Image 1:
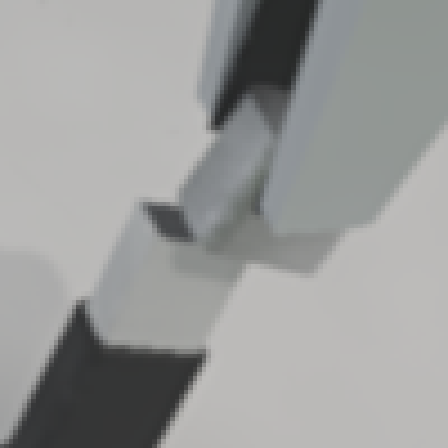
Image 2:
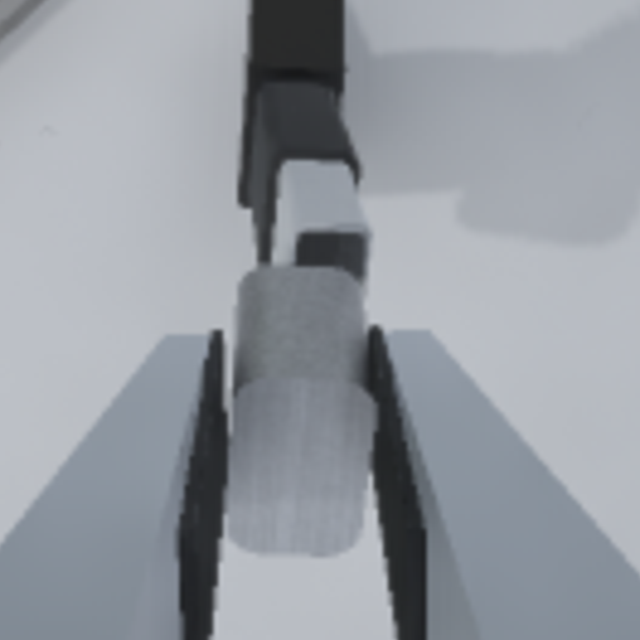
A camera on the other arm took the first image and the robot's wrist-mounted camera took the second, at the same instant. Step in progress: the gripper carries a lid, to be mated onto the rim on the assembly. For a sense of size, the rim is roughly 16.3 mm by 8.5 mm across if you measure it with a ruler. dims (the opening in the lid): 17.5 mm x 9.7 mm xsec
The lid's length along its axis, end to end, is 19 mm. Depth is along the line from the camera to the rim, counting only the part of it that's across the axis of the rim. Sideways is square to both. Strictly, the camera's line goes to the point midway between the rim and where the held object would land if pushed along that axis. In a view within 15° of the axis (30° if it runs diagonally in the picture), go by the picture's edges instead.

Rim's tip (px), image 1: [196, 225]
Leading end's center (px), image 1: [246, 233]
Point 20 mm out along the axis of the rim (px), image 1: [256, 108]
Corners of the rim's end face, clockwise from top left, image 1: [133, 198], [238, 211], [259, 252], [153, 239]
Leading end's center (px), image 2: [295, 348]
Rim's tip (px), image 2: [326, 292]
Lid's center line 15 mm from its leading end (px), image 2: [297, 441]
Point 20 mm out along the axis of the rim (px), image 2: [349, 390]
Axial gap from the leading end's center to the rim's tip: 2.0 mm
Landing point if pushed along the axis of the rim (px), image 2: [293, 339]
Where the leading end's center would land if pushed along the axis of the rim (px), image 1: [240, 244]

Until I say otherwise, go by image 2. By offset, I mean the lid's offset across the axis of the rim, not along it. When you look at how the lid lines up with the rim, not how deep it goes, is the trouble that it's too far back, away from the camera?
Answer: Yes

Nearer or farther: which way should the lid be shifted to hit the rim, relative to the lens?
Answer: Nearer

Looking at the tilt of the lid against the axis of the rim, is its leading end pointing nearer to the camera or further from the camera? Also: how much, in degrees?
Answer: Nearer, 6°

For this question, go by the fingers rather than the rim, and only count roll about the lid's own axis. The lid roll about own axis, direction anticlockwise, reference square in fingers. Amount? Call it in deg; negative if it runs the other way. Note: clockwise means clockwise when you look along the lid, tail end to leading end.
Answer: -5

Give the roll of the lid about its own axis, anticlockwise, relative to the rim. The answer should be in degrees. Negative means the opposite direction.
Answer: +2
